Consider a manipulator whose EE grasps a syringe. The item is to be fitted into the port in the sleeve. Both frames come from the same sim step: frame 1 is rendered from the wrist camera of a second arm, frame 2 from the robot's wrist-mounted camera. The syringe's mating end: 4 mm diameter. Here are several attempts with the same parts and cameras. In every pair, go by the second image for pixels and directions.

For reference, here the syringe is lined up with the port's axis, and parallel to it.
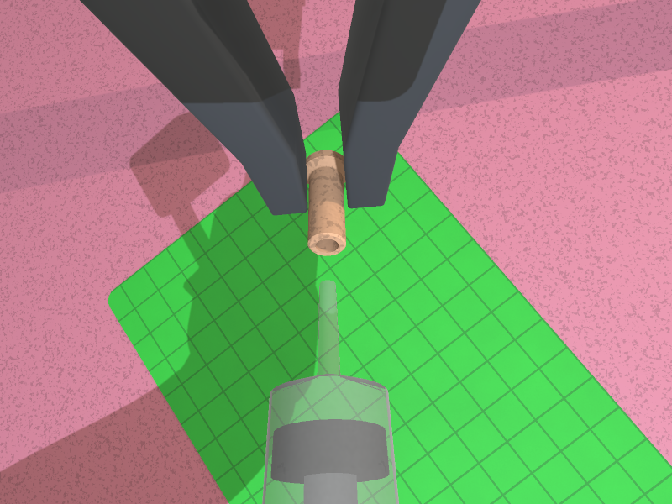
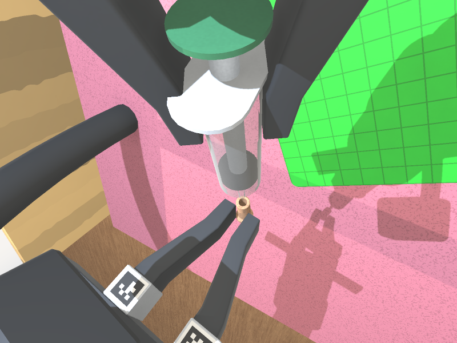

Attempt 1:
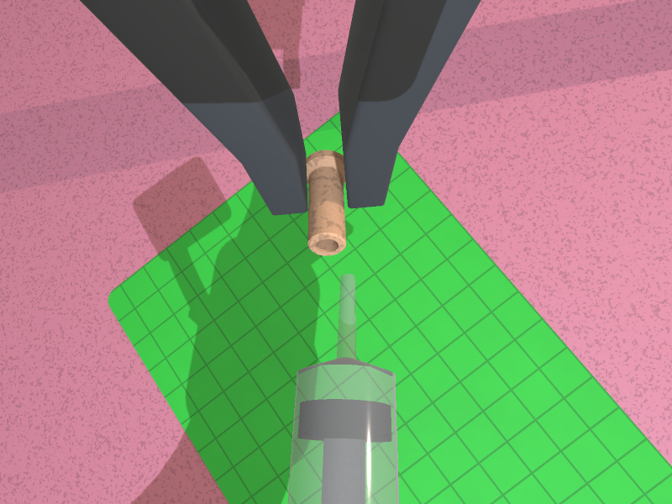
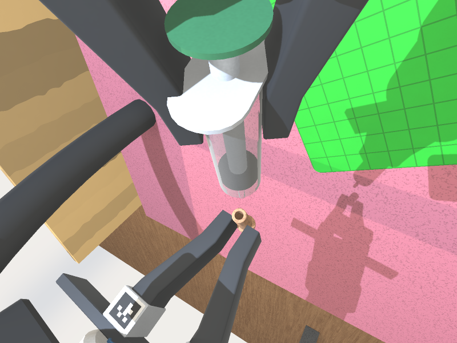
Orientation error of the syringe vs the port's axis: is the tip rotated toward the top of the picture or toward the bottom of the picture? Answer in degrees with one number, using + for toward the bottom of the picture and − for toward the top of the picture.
5

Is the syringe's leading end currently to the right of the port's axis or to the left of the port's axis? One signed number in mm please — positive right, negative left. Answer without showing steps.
2.2
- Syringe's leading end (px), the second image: [242, 195]

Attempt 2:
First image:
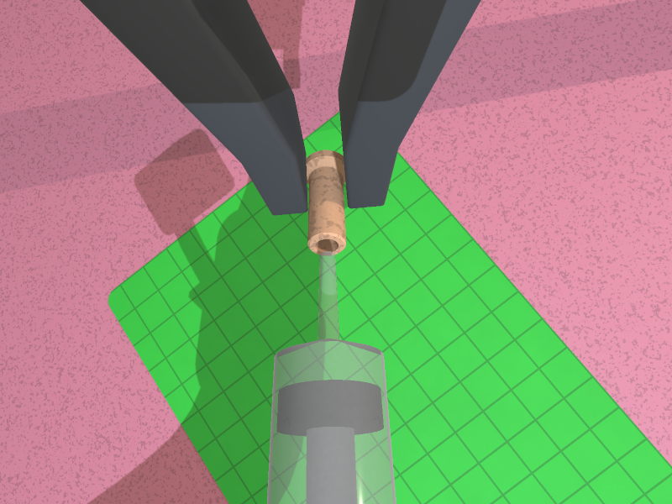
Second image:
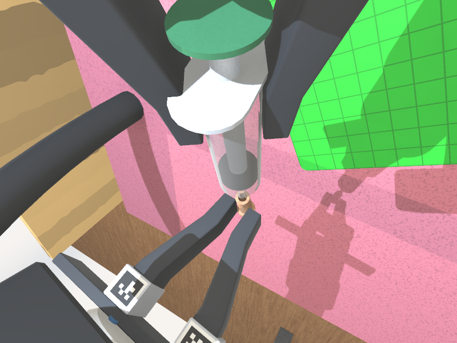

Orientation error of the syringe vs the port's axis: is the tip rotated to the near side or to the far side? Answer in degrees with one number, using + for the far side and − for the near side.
-3
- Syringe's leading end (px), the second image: [242, 195]

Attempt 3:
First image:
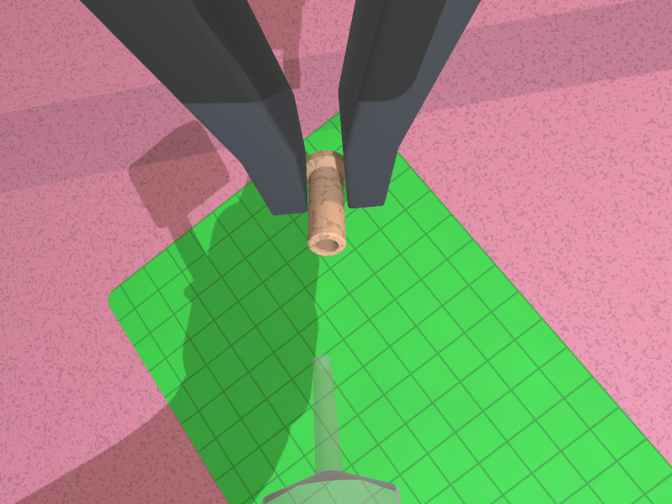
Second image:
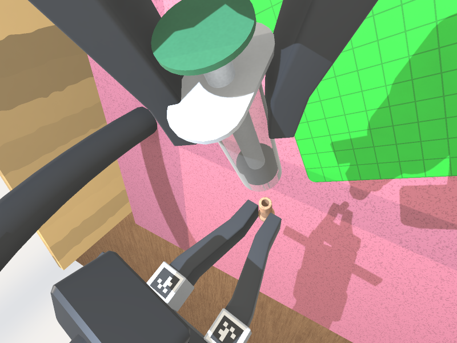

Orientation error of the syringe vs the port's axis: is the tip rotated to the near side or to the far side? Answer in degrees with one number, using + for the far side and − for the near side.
2

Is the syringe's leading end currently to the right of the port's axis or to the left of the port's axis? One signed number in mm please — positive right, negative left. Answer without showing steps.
1.7
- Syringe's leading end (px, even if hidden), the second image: [266, 187]
